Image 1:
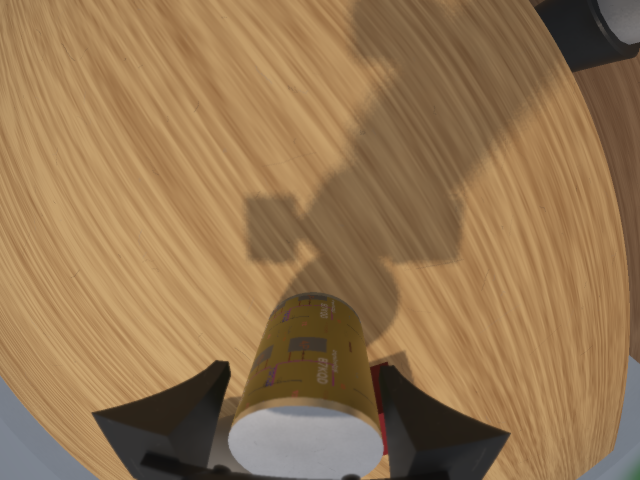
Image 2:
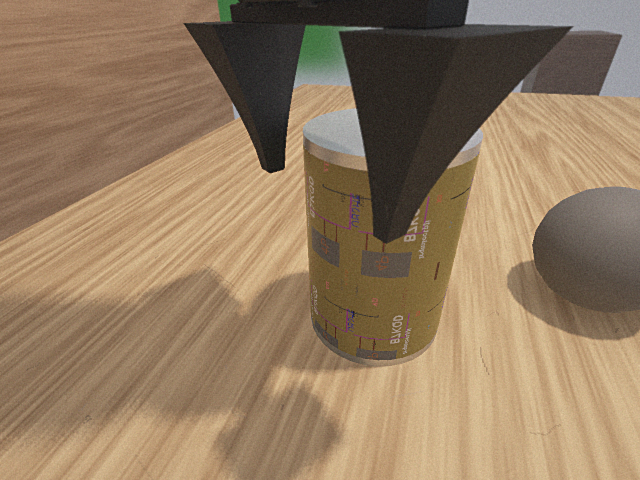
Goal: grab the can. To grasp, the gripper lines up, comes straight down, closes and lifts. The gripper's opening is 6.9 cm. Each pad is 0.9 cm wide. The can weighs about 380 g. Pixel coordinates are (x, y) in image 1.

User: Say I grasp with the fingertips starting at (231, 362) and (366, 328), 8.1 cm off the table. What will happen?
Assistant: A finger catches its edge, and pushes it aside.
